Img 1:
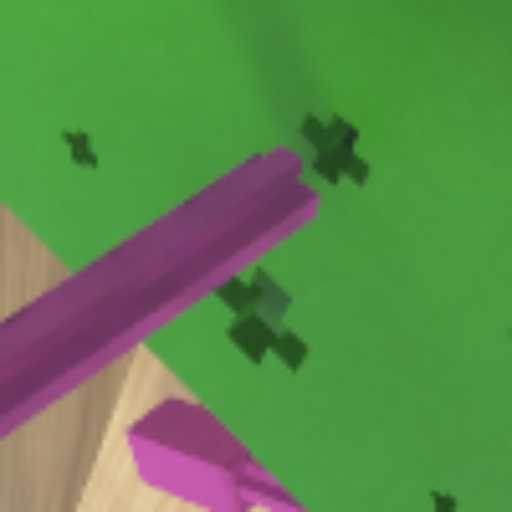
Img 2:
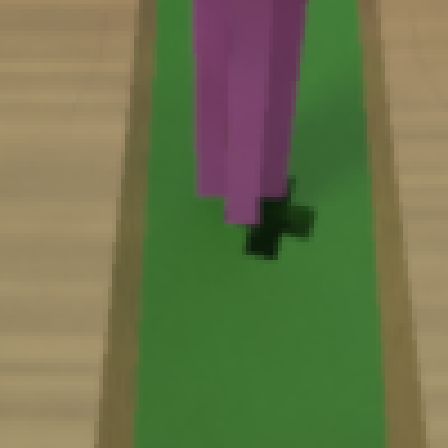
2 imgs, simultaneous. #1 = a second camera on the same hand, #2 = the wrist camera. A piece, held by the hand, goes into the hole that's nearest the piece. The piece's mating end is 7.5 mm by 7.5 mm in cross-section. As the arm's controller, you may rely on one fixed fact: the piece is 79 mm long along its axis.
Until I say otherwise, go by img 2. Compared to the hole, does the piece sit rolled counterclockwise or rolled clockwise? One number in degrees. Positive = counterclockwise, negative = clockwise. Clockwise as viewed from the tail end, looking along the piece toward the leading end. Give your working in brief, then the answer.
Across its leading end, its midline runs from (197, 182) to (284, 182)
Matched to the hole, that would run from (198, 173) to (283, 191)
So it's rolled about 13° counterclockwise
Final answer: 13
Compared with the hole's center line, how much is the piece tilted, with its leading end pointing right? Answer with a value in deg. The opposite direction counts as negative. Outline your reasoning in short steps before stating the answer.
Leading end at (240, 182)
30 mm back along its center line: (246, 57)
If it were straight, that would be at (236, 60)
The difference has a component of 10.6 px right
At about 14.02 px/mm, that's 10.6 / 14.02 = 0.8 mm
Its tail end leans asin(0.8 / 30) = 2° that way, so its leading end points left
Final answer: -2
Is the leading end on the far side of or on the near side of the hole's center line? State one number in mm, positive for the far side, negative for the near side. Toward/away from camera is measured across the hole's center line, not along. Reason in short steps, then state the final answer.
Img 2: leading end at (240, 182), hole at (269, 215)
Img 1: leading end at (287, 183), hole at (334, 150)
Let g be the gap along the axis, d the offset away from img 2's camera, and s the offset to the right in img 2
s ≈ -2.4 mm
In img 2 it looks 2.8 mm out along the axis: 0.27 g + 0.96 d + 0.03 s = 2.8
In img 1 it looks 5.3 mm out along the axis: 0.77 g + 0.35 d - 0.54 s = 5.3
Solving: g = 4.4 mm, d = 1.8 mm
Final answer: 1.8
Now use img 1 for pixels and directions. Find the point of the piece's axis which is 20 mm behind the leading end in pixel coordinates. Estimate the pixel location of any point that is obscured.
(132, 290)
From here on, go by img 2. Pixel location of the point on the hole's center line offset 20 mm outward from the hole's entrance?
(270, 145)
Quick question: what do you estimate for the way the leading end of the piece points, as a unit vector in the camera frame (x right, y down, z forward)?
[-0.01, 0.51, 0.86]
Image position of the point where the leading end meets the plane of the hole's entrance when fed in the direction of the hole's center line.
(241, 197)
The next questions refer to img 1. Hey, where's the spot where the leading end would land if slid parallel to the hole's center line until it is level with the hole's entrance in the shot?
(317, 161)
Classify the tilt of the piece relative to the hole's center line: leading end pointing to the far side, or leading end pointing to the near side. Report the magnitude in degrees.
1° to the far side
